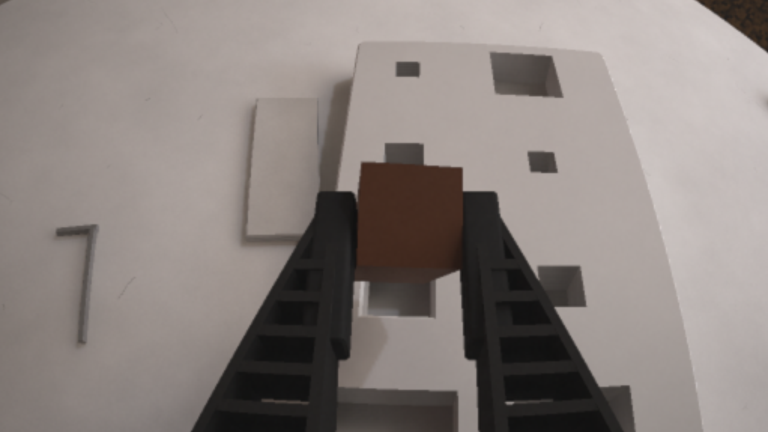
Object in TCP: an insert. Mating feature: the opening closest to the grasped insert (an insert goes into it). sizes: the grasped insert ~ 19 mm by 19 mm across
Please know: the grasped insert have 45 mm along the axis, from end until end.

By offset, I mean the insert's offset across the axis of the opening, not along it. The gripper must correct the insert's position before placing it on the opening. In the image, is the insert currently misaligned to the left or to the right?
To the left

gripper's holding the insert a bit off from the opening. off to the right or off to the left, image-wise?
to the left

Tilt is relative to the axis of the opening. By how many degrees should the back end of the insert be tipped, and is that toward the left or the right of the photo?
5.6°, toward the left.

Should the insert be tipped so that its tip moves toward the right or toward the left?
Its tip should move toward the right.

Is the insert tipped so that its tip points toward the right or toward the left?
Its tip points toward the left.

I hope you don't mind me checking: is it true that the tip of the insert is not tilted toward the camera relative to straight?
Yes

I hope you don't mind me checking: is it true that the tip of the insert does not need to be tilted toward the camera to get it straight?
No

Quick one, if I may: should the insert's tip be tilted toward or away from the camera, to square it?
Toward

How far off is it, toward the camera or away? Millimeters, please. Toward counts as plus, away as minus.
-1.1 mm

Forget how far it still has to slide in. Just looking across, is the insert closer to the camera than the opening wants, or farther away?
farther away

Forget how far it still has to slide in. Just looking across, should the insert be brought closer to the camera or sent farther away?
closer
